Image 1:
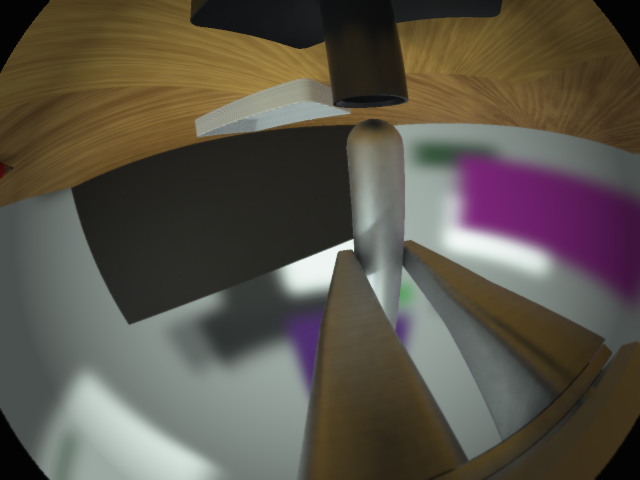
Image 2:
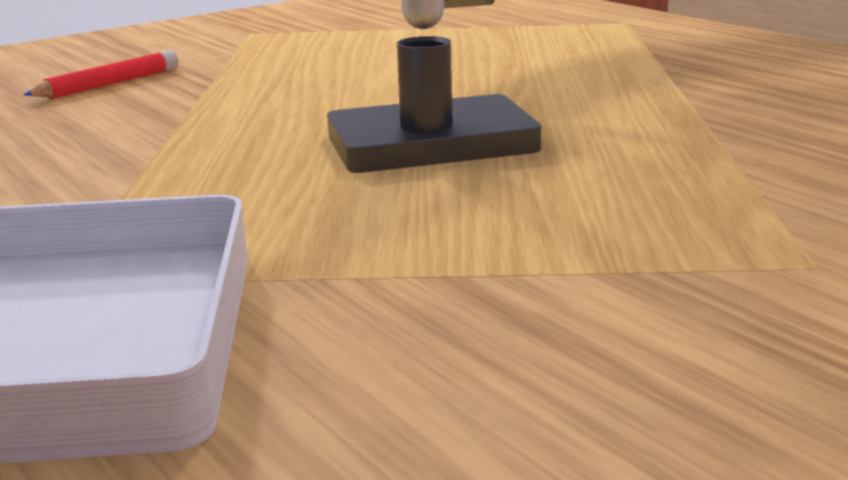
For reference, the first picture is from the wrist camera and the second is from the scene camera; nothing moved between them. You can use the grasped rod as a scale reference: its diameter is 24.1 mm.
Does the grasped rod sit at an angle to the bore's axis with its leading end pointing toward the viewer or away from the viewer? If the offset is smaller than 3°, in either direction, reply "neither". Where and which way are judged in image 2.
neither

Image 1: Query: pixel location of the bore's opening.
[370, 102]

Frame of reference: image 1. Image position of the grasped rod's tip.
[372, 119]

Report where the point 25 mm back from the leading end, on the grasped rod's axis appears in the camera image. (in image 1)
[377, 177]

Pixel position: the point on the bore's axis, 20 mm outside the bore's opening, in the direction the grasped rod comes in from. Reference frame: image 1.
[375, 148]

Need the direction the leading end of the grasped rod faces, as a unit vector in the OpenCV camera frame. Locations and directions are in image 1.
[-0.11, -0.91, -0.40]

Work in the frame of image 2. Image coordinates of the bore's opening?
[423, 41]

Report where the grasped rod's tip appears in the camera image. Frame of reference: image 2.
[423, 28]

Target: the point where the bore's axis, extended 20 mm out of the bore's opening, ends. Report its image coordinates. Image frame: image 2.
[422, 6]

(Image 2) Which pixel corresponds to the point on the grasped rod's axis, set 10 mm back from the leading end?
[422, 11]

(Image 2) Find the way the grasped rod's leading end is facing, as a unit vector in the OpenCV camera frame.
[0.03, 0.92, 0.40]

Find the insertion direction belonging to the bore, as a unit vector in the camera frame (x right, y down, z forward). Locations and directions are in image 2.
[0.03, 0.92, 0.40]

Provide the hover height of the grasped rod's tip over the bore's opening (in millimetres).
7.6

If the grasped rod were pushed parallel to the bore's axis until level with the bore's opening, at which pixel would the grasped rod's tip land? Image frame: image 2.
[423, 41]

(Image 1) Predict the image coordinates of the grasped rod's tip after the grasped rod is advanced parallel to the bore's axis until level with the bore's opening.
[371, 102]
